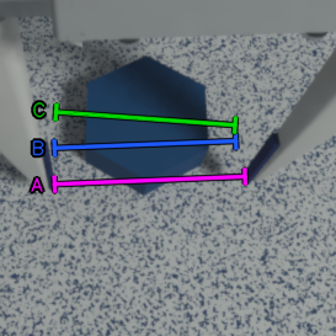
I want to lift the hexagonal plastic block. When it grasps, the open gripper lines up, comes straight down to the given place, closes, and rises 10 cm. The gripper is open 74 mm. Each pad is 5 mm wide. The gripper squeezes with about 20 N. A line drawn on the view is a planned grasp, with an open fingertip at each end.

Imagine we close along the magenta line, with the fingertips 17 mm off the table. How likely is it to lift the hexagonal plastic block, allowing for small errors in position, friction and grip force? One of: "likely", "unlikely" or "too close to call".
unlikely
